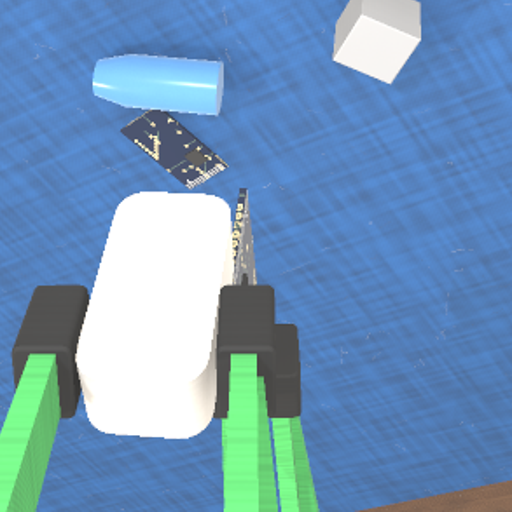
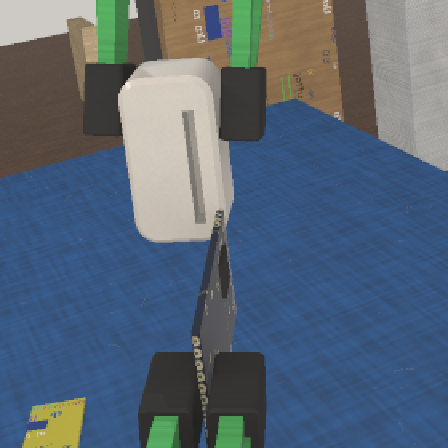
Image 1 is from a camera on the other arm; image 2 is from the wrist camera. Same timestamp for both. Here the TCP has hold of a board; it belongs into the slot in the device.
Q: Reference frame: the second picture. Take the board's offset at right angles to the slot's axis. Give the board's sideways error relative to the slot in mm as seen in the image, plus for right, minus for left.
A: +13.7 mm

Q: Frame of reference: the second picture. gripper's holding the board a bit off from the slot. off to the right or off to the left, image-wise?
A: to the right

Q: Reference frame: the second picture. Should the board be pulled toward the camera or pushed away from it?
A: pulled

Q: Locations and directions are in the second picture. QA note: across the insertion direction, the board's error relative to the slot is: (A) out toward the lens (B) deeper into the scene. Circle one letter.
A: B

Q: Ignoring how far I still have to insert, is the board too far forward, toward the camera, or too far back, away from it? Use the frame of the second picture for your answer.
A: It's too far back.

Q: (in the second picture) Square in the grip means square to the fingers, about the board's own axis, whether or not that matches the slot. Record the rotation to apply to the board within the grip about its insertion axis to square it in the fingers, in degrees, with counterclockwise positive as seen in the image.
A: -4°

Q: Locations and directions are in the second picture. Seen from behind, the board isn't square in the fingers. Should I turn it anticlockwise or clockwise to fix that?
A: clockwise

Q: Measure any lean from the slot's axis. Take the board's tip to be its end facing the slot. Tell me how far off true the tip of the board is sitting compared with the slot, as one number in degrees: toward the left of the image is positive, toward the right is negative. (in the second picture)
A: 2°
